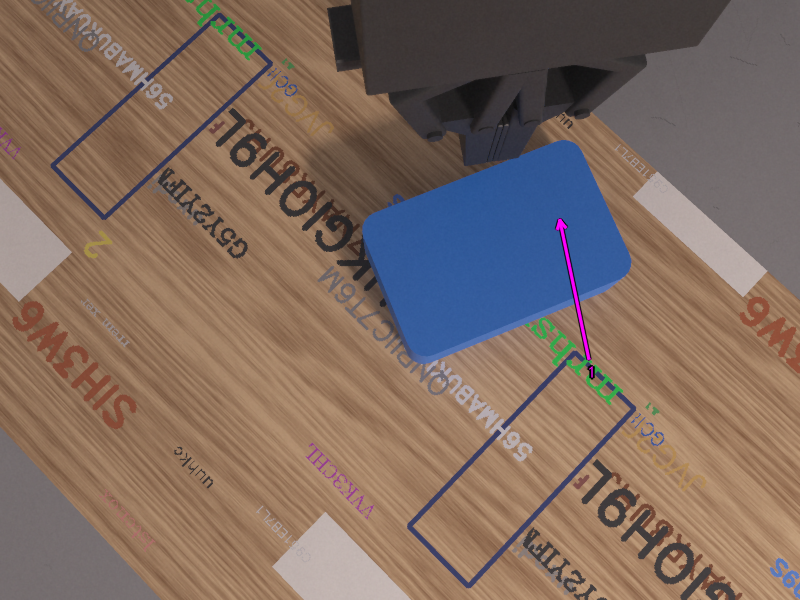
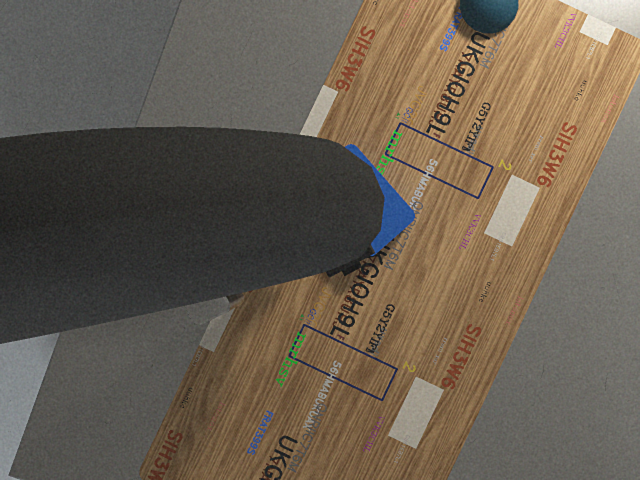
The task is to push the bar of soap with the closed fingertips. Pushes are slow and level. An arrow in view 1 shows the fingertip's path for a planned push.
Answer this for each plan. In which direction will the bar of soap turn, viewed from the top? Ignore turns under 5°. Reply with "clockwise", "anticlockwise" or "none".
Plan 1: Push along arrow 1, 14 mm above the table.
anticlockwise
